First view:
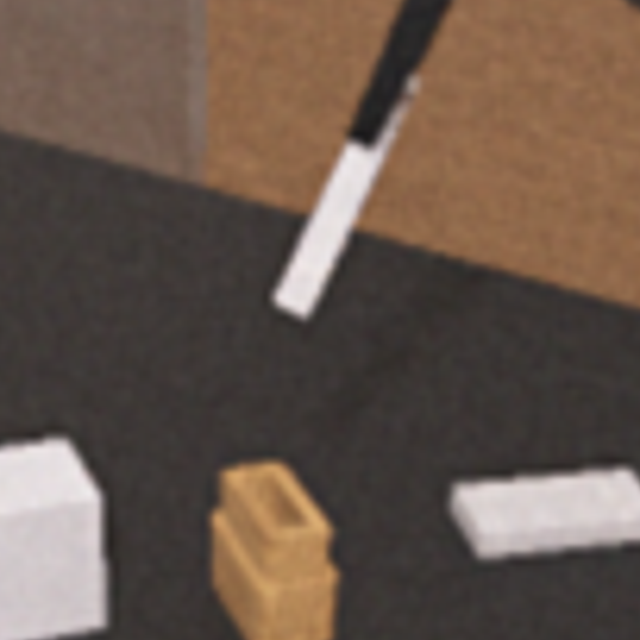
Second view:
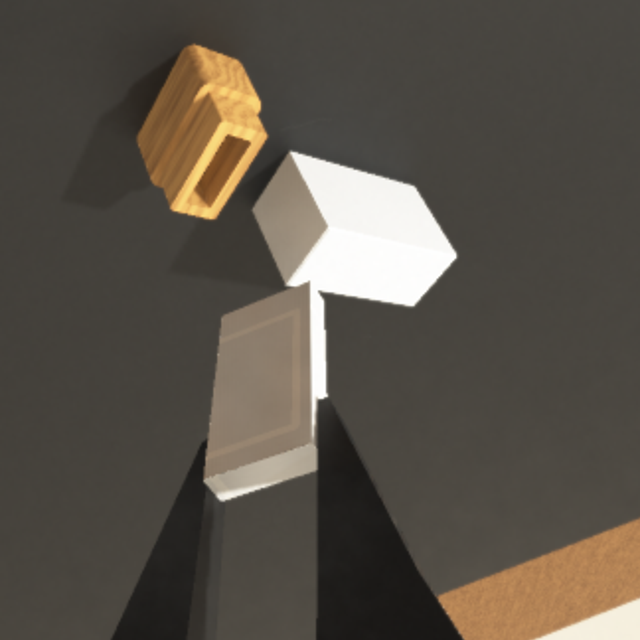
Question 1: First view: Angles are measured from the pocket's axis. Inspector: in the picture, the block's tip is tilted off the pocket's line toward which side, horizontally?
Left

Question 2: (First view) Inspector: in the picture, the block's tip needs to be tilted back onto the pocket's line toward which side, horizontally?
Right

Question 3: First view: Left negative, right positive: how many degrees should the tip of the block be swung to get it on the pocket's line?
22°

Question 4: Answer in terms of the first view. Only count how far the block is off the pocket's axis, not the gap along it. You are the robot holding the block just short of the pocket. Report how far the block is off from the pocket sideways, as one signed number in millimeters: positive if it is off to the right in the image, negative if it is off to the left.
+3.0 mm

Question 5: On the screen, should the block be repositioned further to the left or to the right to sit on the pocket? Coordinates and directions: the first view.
It should be repositioned further to the left.

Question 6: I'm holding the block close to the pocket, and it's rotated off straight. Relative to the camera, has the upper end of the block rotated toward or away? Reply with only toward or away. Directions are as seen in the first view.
away

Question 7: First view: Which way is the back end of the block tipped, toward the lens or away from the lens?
Away from the lens

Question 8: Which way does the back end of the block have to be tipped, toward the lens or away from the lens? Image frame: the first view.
Toward the lens
